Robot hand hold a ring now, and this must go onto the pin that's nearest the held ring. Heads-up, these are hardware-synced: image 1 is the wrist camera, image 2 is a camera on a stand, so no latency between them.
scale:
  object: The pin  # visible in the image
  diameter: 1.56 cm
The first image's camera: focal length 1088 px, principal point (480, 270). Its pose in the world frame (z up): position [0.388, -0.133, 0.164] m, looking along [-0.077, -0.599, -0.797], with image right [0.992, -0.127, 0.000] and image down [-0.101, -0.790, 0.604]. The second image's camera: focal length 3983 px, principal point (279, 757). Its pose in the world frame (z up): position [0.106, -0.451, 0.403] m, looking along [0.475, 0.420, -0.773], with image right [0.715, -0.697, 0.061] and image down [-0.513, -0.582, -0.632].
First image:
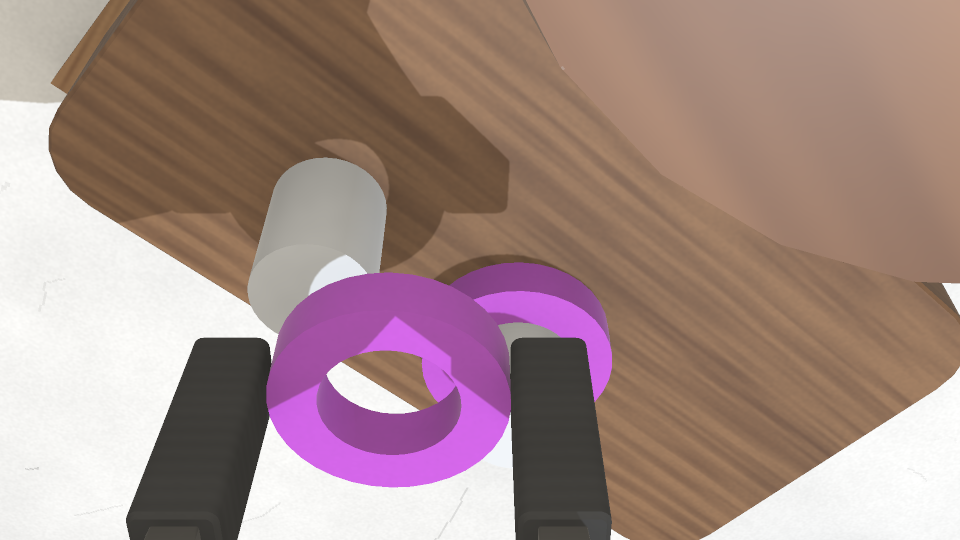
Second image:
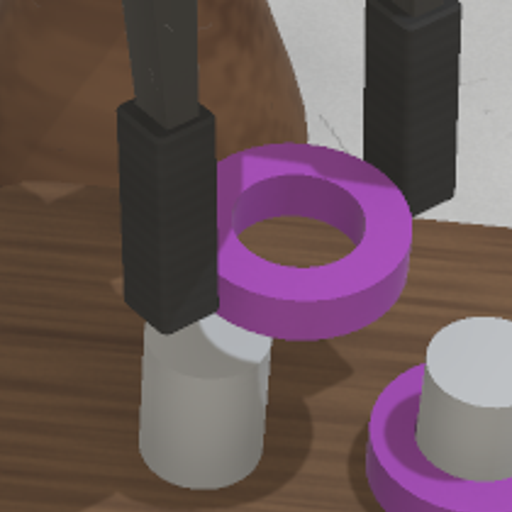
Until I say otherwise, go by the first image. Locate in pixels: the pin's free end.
(311, 296)

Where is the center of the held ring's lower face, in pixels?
(392, 364)

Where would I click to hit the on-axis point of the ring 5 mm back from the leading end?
(390, 393)

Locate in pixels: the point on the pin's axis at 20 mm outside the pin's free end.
(288, 412)

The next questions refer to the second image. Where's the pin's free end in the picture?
(208, 333)

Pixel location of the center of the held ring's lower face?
(294, 261)

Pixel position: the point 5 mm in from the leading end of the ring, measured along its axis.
(297, 231)

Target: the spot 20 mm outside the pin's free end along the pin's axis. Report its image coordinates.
(216, 212)

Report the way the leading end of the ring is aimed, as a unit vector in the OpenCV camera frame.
[-0.06, 0.63, 0.77]

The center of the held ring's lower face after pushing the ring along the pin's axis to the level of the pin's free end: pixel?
(290, 315)

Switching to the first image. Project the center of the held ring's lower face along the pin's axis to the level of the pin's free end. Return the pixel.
(397, 315)

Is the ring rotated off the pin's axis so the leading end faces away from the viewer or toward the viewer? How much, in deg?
0.0 degrees

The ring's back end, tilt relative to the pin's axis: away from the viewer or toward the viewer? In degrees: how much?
0.0 degrees

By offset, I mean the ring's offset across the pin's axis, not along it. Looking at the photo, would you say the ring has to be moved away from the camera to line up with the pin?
No

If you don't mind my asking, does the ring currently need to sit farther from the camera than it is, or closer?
closer
